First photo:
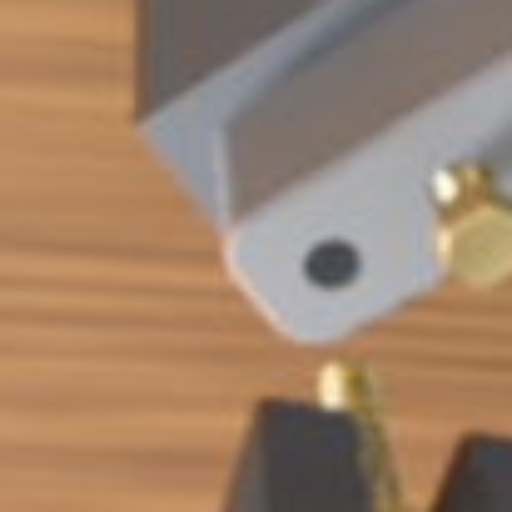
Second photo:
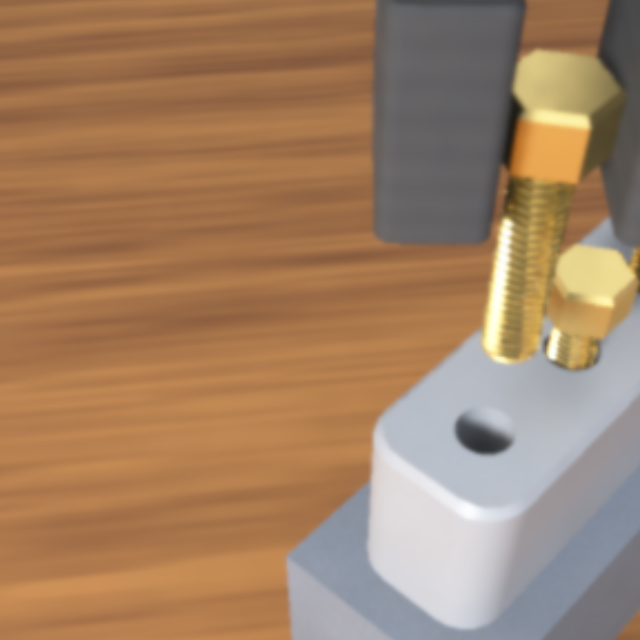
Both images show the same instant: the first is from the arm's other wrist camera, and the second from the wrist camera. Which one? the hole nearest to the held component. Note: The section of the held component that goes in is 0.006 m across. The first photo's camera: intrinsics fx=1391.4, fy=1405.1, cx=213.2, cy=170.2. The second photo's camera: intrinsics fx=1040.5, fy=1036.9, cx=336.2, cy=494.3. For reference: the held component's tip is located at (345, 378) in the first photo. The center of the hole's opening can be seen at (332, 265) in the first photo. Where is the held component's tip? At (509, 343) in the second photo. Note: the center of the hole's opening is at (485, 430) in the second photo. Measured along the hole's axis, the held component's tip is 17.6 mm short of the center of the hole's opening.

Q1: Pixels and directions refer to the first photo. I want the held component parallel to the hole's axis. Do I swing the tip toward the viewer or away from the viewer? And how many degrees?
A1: 0°

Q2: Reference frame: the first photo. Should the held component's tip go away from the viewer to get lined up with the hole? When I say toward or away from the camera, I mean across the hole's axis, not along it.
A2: No

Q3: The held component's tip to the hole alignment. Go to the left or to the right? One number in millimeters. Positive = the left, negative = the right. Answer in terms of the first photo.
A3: -1.1

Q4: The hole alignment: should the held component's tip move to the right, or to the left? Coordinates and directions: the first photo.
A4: Right
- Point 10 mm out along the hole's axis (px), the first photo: (343, 315)
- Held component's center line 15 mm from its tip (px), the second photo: (532, 227)
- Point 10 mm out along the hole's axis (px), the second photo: (496, 373)
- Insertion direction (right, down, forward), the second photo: [0.00, 0.58, 0.82]
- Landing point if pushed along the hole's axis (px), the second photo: (488, 449)
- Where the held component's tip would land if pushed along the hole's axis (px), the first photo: (327, 284)
